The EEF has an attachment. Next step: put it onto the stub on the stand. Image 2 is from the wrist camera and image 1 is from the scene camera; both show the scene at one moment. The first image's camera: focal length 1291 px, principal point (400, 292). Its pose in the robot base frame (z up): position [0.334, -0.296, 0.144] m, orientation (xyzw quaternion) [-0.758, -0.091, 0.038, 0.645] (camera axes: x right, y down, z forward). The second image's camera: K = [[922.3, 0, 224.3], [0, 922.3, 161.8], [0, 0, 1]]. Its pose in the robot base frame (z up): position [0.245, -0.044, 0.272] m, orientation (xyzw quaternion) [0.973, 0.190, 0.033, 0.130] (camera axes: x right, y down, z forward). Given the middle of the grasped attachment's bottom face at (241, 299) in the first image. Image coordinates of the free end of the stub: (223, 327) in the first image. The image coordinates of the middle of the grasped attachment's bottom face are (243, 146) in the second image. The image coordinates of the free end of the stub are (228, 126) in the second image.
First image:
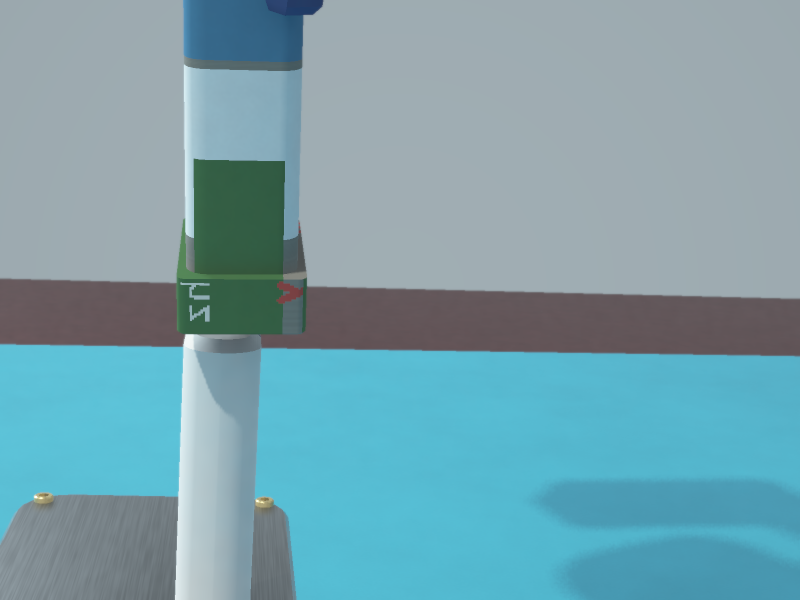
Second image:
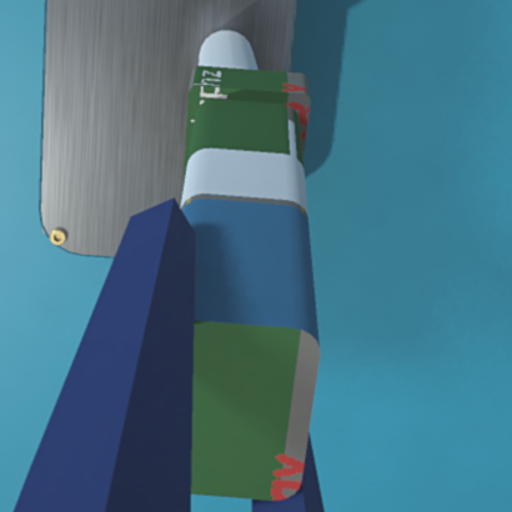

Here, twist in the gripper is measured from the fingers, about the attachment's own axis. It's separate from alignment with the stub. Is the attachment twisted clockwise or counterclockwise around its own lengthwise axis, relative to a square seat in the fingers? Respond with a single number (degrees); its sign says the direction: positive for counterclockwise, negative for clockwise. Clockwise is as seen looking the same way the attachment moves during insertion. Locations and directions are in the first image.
-30
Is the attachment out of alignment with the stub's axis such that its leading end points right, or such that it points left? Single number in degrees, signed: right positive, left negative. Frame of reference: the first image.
2
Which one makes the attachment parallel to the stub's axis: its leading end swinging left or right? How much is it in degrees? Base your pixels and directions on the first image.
left, 2°
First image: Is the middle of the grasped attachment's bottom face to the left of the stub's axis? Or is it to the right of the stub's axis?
right
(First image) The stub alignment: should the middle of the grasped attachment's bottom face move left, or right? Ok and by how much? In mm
left, 2.9 mm
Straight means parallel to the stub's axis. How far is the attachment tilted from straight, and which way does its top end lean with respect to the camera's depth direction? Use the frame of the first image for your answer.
12 degrees, top end toward the camera
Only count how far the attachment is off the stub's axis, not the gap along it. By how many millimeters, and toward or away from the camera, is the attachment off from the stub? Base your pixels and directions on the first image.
2.2 mm toward the camera.
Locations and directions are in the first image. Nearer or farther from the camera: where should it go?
farther
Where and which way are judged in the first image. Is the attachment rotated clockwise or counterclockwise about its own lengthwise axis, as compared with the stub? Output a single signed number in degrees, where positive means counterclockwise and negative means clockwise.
0
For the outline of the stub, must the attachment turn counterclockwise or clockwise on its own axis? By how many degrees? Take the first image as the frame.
0°
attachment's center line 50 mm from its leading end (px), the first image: (243, 12)
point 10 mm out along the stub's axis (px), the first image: (225, 272)
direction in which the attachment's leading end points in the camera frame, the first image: [-0.05, 0.93, 0.37]
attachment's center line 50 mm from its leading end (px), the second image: (237, 302)
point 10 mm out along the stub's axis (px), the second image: (229, 139)
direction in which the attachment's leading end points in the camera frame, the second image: [0.04, -0.46, 0.89]
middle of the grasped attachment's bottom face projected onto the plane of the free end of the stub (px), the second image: (242, 138)
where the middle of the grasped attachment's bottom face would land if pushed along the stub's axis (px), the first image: (240, 330)
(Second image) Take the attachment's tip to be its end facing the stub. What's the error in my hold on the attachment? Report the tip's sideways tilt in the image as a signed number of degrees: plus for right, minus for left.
3°
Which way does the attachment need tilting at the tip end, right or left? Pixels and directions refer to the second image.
Left
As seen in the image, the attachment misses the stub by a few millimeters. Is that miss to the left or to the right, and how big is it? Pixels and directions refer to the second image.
To the right, 2.8 mm
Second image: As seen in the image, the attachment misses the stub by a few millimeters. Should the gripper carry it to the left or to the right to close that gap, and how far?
To the left, 2.8 mm
